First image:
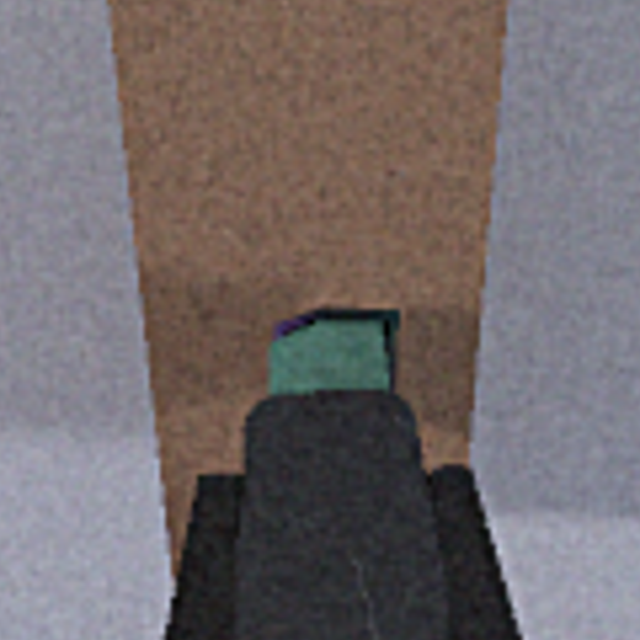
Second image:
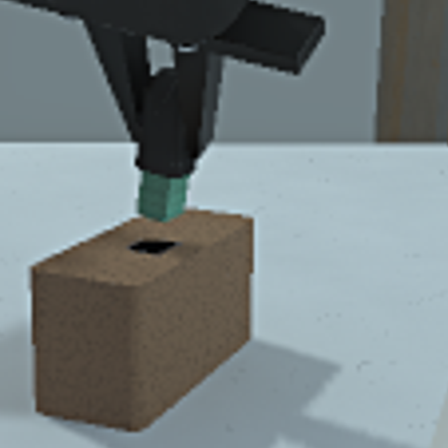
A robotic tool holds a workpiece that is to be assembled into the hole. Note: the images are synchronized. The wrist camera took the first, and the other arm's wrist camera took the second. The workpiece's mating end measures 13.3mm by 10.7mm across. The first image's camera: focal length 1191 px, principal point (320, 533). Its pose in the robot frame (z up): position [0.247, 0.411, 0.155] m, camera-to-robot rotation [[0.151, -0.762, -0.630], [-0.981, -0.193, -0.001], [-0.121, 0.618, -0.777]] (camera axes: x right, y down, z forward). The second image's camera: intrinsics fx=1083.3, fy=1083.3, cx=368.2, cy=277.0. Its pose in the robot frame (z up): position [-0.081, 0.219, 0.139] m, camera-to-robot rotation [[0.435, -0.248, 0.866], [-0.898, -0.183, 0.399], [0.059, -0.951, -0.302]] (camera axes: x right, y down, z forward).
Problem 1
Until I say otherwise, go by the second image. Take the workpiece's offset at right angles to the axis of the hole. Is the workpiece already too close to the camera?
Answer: No
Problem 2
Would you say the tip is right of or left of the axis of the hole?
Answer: right
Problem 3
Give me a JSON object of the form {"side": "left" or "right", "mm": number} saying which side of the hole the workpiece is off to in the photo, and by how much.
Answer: {"side": "right", "mm": 2.1}
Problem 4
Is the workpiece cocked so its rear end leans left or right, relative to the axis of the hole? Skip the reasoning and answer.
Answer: right
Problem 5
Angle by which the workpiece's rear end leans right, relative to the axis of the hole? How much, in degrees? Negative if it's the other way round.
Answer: 8
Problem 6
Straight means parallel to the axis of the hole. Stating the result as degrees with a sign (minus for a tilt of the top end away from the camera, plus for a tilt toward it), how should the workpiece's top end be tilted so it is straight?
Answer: -4°
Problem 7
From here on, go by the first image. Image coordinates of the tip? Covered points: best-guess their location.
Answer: (326, 382)
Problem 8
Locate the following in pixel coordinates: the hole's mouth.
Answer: (335, 372)
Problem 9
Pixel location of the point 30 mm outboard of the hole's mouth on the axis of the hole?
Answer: (298, 547)
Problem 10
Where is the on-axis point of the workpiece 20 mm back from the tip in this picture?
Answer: (333, 502)
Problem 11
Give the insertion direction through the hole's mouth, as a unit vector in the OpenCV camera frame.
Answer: [0.12, -0.62, 0.78]
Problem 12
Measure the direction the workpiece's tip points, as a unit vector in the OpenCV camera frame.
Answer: [-0.03, -0.62, 0.79]
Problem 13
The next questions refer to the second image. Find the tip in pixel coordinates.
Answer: (158, 214)
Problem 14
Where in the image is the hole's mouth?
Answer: (151, 246)
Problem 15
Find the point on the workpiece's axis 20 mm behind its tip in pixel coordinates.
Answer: (167, 151)
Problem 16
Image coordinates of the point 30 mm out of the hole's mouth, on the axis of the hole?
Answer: (151, 149)
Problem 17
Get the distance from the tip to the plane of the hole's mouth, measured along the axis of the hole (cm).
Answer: 0.92 cm
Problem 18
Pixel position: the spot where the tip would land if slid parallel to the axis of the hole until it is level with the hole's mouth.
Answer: (158, 243)
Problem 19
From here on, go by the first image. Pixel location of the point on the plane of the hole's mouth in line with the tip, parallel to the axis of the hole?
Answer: (336, 336)
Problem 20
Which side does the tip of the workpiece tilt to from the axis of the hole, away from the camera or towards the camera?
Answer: away
